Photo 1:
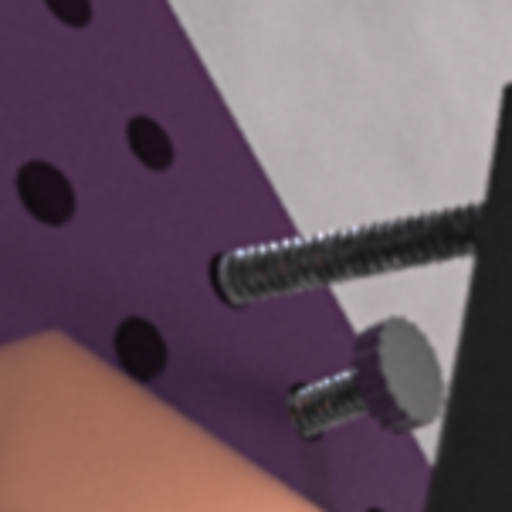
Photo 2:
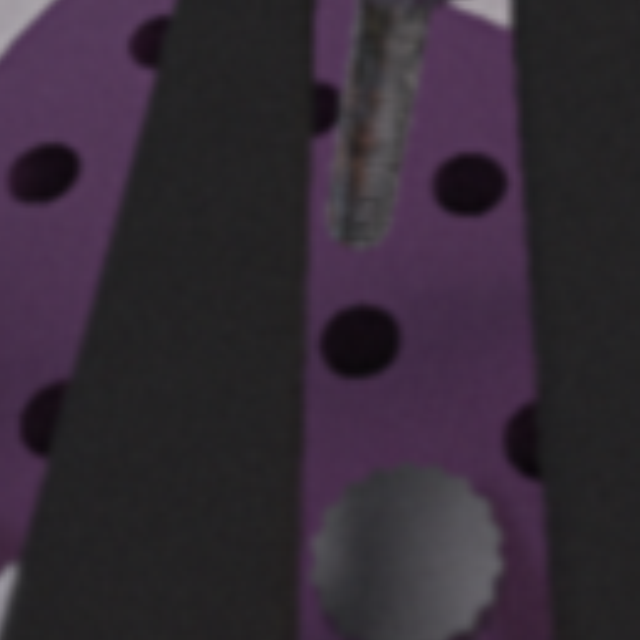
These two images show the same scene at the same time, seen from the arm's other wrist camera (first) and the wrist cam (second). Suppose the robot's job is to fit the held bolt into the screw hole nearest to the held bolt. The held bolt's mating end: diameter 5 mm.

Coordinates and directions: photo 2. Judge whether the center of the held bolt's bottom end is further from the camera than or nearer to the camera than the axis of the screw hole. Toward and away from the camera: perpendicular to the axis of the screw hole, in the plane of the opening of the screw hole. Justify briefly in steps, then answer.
Photo 2: tip at x=357, y=222, screw hole at x=360, y=341
Photo 1: tip at x=232, y=278, screw hole at x=141, y=349
Let g be the gap along the axis, d the offset away from photo 2's camera, and s the offset to the right in photo 2
s ≈ 1.8 mm
In photo 2 it looks 8.5 mm out along the axis: 0.51 g + 0.86 d - 0.01 s = 8.5
In photo 1 it looks 9.5 mm out along the axis: 0.76 g + 0.37 d + 0.53 s = 9.5
Solving: g = 9.0 mm, d = 4.5 mm
Final answer: further
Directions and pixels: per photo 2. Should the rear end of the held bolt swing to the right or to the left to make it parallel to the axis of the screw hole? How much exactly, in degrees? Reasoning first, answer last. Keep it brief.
Tip at x=357, y=222
20 mm back along its center line: x=383, y=72
If it were straight, that would be at x=320, y=56
The difference has a component of 56.7 px to the right
At about 14.82 px/mm, that's 56.7 / 14.82 = 3.8 mm
Its rear end leans asin(3.8 / 20) = 11° that way, so its tip points to the left
Final answer: 11 deg left
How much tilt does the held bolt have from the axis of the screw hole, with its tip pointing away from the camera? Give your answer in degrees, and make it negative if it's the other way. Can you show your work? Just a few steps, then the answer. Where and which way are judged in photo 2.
Tip at x=357, y=222
20 mm back along its center line: x=383, y=72
If it were straight, that would be at x=320, y=56
The difference has a component of 25.2 px nearer to the camera
At about 11.45 px/mm, that's 25.2 / 11.45 = 2.2 mm
Its rear end leans asin(2.2 / 20) = 6° that way, so its tip points further from the camera
Final answer: +6
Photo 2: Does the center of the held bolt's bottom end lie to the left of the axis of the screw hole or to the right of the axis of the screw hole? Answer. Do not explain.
right
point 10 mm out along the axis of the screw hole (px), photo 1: x=225, y=312
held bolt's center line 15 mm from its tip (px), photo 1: x=379, y=248
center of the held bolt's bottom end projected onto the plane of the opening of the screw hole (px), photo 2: x=371, y=286
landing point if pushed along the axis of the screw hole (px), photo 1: x=158, y=312
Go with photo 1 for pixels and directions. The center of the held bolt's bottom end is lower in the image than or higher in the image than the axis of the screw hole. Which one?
higher
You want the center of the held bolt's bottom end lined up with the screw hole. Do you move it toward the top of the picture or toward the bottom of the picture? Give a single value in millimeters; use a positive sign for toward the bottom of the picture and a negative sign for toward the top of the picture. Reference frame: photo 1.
+2.6
